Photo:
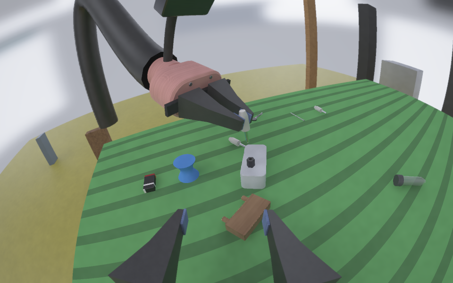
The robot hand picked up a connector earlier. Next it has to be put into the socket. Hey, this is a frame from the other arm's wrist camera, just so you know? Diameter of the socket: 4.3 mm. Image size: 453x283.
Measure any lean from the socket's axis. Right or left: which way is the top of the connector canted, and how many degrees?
Left, 5 degrees

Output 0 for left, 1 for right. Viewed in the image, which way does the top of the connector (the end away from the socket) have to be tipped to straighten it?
1

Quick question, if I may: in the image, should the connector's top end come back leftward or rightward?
It should come back 5° rightward.

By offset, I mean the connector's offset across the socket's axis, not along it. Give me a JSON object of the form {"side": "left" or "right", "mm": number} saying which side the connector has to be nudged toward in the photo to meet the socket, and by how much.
{"side": "right", "mm": 2.3}
